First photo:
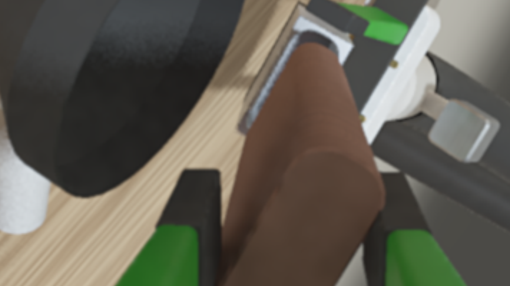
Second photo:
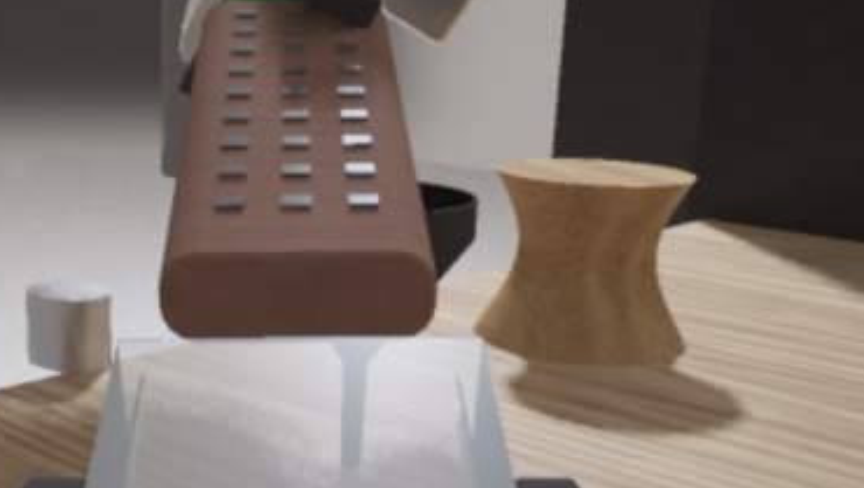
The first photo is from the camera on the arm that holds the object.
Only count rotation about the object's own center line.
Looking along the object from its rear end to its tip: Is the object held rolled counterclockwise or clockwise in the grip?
Clockwise

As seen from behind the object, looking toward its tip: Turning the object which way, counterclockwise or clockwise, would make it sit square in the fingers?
Counterclockwise

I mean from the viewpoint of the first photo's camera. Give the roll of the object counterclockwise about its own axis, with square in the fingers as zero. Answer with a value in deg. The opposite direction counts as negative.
-29

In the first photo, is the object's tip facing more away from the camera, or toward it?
Away
